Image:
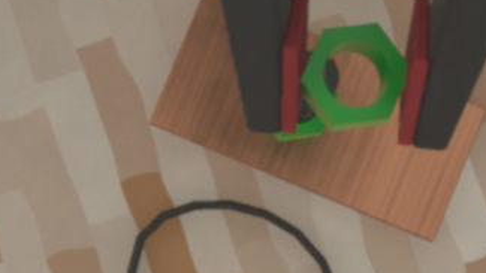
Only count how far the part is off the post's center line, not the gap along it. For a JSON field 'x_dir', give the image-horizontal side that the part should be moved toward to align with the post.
left
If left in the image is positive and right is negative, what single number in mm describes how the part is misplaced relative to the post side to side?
-5.1 mm
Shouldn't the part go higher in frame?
Yes
